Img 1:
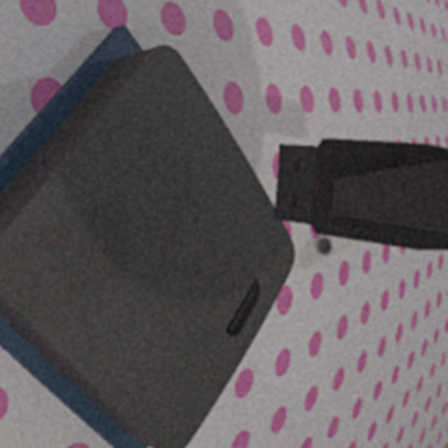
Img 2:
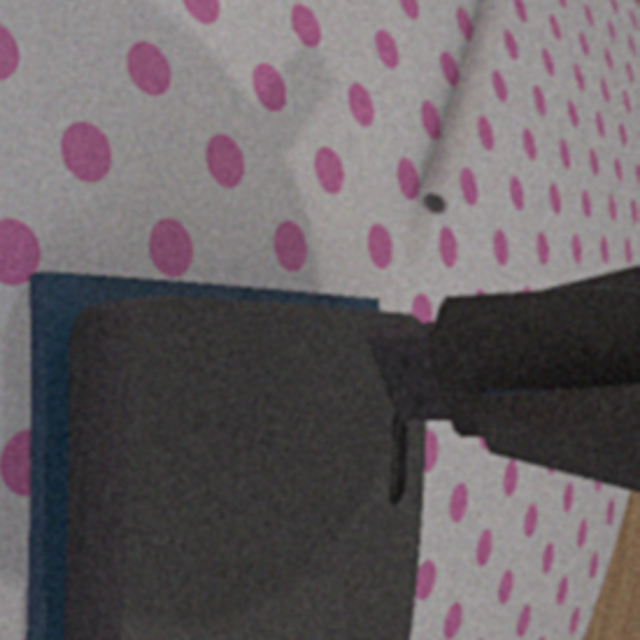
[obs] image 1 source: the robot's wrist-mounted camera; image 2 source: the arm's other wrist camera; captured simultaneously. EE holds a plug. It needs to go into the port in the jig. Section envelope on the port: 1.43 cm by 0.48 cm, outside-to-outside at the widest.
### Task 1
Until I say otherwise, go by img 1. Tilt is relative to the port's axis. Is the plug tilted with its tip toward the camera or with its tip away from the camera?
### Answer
It's tilted 7° with its tip toward the camera.
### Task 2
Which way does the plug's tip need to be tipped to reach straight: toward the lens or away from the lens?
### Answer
Away from the lens, by 7°.
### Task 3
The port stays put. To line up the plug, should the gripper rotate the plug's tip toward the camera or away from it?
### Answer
Rotate the tip 7° away from the camera.
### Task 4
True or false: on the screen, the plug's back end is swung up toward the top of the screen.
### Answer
False
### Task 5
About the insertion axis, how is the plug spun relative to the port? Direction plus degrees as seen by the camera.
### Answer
CCW 44°
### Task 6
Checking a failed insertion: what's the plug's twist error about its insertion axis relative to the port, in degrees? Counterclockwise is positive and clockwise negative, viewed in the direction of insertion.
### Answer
44°
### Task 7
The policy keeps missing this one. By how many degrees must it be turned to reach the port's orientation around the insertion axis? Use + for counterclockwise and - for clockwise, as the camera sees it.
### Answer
-44°
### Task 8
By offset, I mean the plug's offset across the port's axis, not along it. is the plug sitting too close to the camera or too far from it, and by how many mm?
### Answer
too close to the camera, 10.6 mm
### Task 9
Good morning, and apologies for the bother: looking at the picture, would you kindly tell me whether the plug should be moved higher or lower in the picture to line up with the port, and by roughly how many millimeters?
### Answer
Lower, by 26.2 mm
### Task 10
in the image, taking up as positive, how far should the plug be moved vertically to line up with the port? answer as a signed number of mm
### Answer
-26.2 mm
